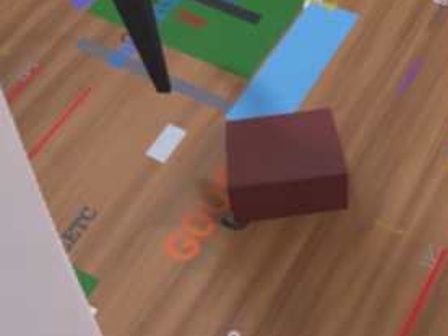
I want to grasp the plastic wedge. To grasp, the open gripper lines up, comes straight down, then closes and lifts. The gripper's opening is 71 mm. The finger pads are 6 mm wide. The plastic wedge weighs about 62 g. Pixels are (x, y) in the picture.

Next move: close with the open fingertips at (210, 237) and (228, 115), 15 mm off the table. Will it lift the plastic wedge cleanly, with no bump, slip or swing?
No.
